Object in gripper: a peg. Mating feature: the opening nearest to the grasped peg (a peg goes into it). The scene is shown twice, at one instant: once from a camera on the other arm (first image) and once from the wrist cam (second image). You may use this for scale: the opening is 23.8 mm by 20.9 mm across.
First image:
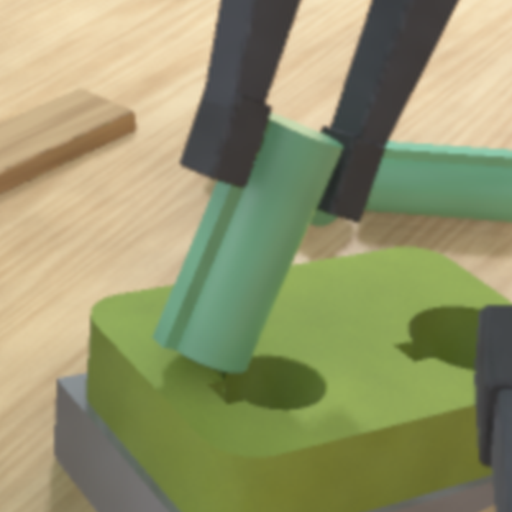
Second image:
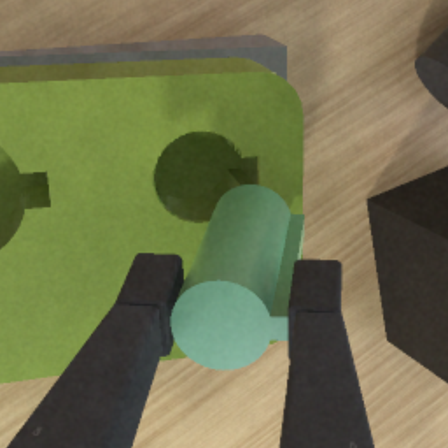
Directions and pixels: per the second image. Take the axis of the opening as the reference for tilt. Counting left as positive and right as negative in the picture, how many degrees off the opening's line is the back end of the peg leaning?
21.1°

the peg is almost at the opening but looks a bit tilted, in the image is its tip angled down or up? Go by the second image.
its tip is angled up.

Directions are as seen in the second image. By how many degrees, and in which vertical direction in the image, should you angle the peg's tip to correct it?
2.4° down

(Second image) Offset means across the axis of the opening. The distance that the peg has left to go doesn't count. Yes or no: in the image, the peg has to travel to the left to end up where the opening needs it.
Yes

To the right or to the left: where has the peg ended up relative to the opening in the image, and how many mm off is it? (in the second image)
To the right, 10.8 mm

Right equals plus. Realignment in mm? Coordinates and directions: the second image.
-10.8 mm

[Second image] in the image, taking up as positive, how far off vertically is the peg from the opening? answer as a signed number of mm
-10.7 mm
